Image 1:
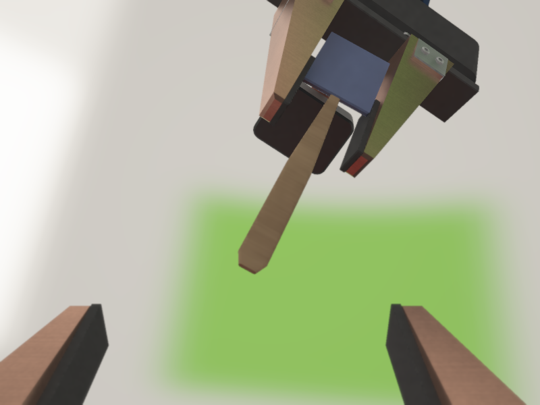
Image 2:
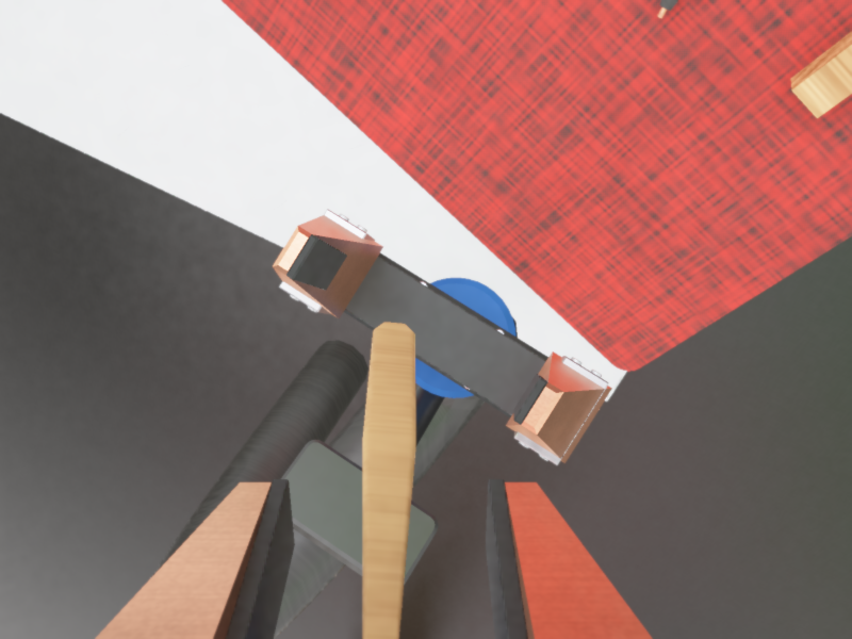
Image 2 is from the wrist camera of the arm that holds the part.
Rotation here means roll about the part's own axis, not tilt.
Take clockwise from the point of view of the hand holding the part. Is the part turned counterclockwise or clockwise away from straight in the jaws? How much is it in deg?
clockwise, 7°
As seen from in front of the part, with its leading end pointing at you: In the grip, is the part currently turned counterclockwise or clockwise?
counterclockwise
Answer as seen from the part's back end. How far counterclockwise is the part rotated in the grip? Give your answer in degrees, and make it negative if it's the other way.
-7
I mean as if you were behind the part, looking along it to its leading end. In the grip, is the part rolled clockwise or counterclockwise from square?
clockwise
